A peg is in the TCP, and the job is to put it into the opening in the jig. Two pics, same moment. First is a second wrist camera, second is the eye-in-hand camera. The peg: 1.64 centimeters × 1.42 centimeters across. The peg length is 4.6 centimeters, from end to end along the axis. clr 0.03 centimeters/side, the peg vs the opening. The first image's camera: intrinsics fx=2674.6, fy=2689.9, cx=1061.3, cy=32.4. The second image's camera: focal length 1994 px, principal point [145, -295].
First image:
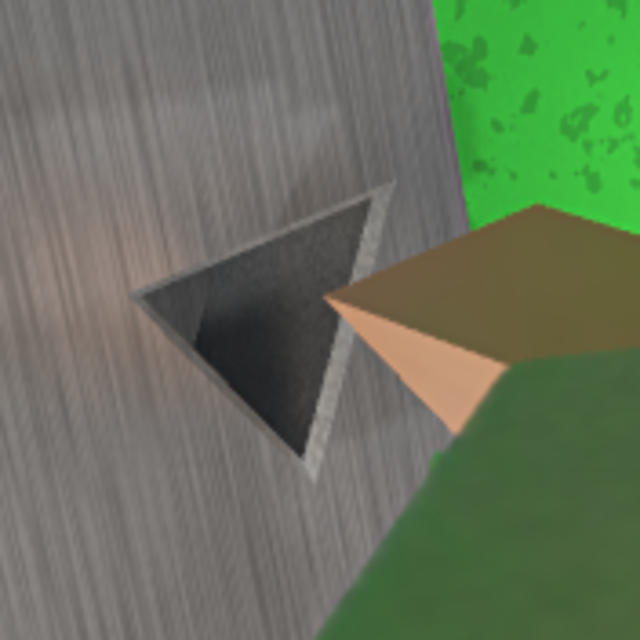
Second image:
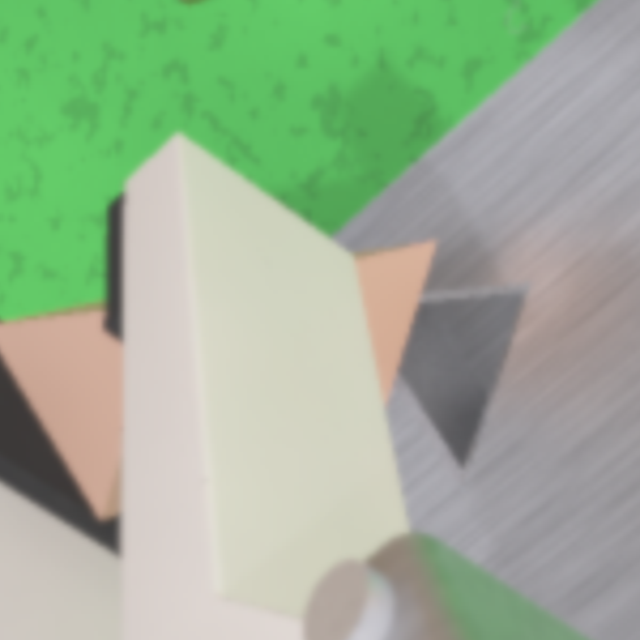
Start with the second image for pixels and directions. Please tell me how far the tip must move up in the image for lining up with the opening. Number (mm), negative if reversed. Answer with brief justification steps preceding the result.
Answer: Tip at [365, 304], opening at [442, 357]
Gap along the axis ≈ 8.5 mm
Pushed straight in, it lands at [408, 298]
Its miss has a component of 64.1 px up in the image
Scale that way ≈ 11.18 px/mm
Offset = 64.1 / 11.18 = 5.7 mm
Answer: -5.7
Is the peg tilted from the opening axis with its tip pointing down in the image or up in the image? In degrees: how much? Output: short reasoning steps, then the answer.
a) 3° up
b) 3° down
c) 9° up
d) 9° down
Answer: Tip at [365, 304]
30 mm back along its center line: [196, 350]
If it were straight, that would be at [184, 330]
The difference has a component of 22.3 px down in the image
At about 13.23 px/mm, that's 22.3 / 13.23 = 1.7 mm
Its back end leans asin(1.7 / 30) = 3° that way, so its tip points up in the image
Answer: a
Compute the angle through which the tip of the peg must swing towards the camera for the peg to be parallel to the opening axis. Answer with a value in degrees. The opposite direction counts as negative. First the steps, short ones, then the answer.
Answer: Tip at [365, 304]
30 mm back along its center line: [196, 350]
If it were straight, that would be at [184, 330]
The difference has a component of 8.7 px towards the camera
At about 10.48 px/mm, that's 8.7 / 10.48 = 0.8 mm
Its back end leans asin(0.8 / 30) = 2° that way, so its tip points away from the camera
Answer: 2
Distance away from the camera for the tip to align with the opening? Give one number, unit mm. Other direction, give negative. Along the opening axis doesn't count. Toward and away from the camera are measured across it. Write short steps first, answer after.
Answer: The second image: tip at [365, 304], opening at [442, 357]
The first image: tip at [445, 316], opening at [283, 320]
Let g be the gap along the axis, d the offset away from the second image's camera, and s the offset downward in the second image
s ≈ -5.7 mm
In the second image it looks 5.8 mm out along the axis: 0.46 g + 0.89 d + 0.03 s = 5.8
In the first image it looks 9.3 mm out along the axis: 0.62 g - 0.14 d - 0.77 s = 9.3
Solving: g = 8.4 mm, d = 2.3 mm
Answer: -2.3
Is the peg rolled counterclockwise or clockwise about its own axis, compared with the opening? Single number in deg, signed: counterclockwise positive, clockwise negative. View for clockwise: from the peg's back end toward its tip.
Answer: 1
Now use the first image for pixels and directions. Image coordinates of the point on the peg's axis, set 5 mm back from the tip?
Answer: [493, 333]
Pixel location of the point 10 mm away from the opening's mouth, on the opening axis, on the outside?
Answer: [382, 352]
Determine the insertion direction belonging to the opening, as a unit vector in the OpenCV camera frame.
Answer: [-0.79, -0.13, 0.61]
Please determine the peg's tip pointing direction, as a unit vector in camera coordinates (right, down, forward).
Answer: [-0.75, -0.15, 0.65]
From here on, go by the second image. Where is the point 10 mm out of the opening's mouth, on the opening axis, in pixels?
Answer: [392, 367]
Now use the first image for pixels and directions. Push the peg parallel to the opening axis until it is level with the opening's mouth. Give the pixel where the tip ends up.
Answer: [362, 290]
